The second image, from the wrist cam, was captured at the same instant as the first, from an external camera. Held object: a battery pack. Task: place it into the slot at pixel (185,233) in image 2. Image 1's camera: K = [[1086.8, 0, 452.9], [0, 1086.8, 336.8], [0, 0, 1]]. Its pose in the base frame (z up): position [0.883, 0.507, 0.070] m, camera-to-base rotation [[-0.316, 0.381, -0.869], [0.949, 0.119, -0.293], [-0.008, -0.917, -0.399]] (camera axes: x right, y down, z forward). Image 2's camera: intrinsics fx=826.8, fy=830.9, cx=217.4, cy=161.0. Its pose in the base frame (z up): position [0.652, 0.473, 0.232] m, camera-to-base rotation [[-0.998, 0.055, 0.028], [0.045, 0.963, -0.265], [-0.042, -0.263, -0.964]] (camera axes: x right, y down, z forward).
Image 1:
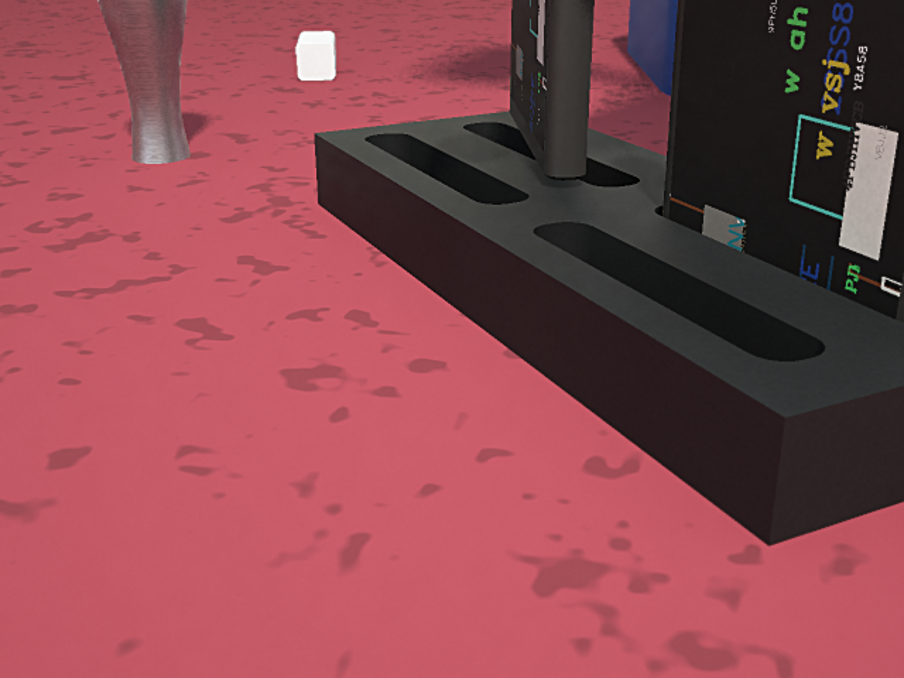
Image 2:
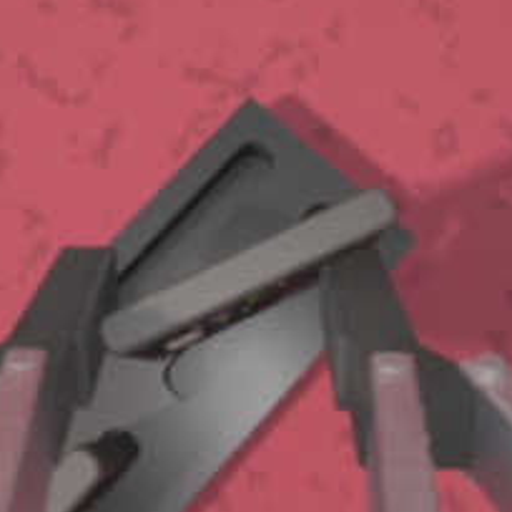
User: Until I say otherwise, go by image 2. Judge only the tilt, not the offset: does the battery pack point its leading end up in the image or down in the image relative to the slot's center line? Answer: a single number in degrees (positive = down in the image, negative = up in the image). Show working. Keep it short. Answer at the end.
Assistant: Leading end at (251, 299)
50 mm back along its center line: (249, 276)
If it were straight, that would be at (250, 273)
The difference has a component of 2.7 px down in the image
At about 4.96 px/mm, that's 2.7 / 4.96 = 0.5 mm
Its top leans asin(0.5 / 50) = 1° that way, so its leading end points up in the image
Answer: -1
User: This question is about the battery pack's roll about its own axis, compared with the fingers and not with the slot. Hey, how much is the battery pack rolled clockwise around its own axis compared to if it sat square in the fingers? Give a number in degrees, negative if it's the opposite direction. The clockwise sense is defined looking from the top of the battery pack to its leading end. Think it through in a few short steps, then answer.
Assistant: Across its leading end, its midline runs from (147, 350) to (352, 249)
Square in the fingers, that would run from (137, 298) to (365, 300)
So it's rolled about 26° counterclockwise
Answer: -26
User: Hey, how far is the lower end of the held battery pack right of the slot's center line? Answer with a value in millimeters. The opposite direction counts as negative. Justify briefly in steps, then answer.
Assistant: Leading end at (251, 299), slot at (185, 233)
Gap along the axis ≈ 2.1 mm
Pushed straight in, it lands at (251, 300)
Its miss has a component of 65.4 px right
Scale that way ≈ 3.75 px/mm
Offset = 65.4 / 3.75 = 17.4 mm
Answer: 17.4
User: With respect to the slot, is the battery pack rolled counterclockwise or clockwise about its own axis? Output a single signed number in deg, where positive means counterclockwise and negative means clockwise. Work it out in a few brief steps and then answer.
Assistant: Across its leading end, its midline runs from (147, 350) to (352, 249)
Matched to the slot, that would run from (172, 386) to (326, 216)
So it's rolled about 22° clockwise
Answer: -22
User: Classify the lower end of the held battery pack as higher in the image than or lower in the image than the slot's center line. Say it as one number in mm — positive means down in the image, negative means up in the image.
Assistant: 17.9
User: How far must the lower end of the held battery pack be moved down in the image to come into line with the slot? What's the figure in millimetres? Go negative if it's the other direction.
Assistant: -17.9
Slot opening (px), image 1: (439, 164)
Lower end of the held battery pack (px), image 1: (543, 143)
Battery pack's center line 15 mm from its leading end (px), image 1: (545, 74)
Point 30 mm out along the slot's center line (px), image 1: (437, 19)
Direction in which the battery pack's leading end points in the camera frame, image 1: [0.00, 0.91, 0.41]
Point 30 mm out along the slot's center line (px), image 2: (175, 210)
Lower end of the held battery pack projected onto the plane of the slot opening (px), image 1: (543, 152)
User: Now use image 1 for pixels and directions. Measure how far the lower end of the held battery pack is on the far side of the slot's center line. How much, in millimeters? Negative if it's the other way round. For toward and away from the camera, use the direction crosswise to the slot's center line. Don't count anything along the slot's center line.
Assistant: 10.6
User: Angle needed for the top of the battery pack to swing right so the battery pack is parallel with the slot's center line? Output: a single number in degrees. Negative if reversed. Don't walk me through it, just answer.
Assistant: 0
